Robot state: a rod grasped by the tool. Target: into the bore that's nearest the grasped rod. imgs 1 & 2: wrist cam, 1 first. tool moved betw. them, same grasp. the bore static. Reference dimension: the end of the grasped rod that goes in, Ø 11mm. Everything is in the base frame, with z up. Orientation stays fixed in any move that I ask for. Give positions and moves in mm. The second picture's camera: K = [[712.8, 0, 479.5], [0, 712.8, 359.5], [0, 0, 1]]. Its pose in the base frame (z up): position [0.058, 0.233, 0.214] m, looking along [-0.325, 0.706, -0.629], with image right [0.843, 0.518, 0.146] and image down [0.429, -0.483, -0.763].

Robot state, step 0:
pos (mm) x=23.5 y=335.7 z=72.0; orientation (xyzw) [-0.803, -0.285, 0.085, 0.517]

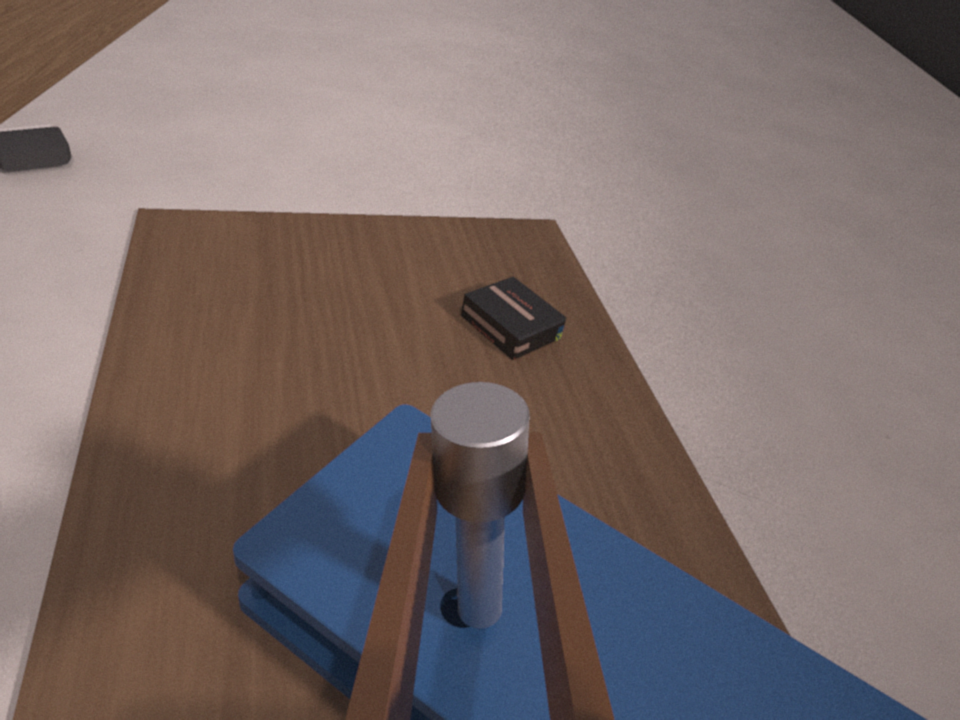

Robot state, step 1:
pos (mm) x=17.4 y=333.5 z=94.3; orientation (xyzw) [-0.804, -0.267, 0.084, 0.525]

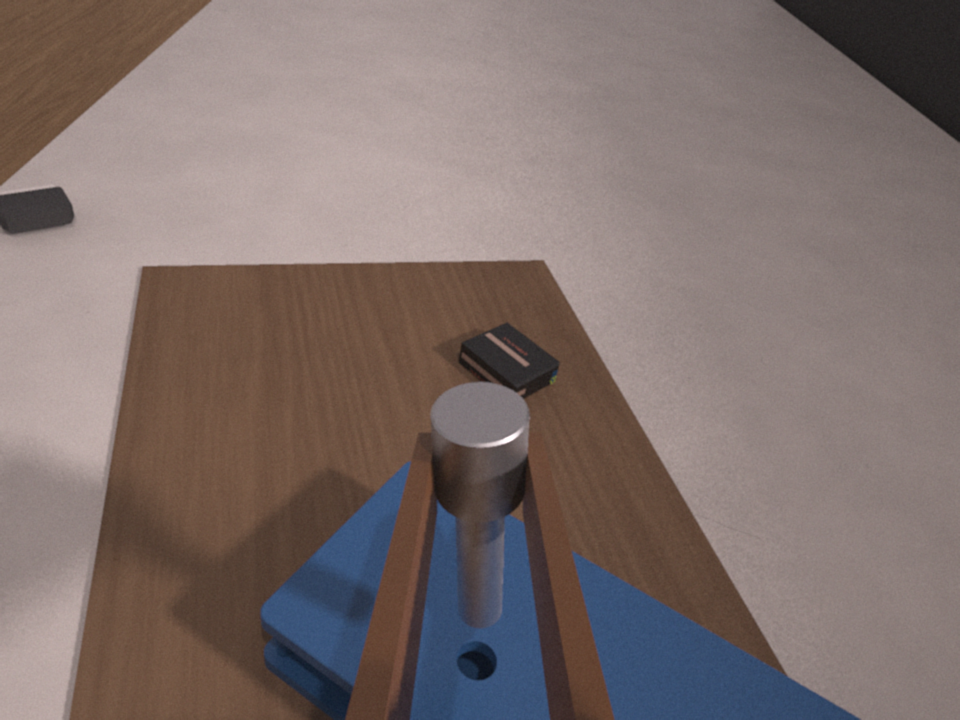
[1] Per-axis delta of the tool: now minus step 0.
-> x=-6.1 y=-2.2 z=22.3
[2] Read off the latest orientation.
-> [-0.804, -0.267, 0.084, 0.525]
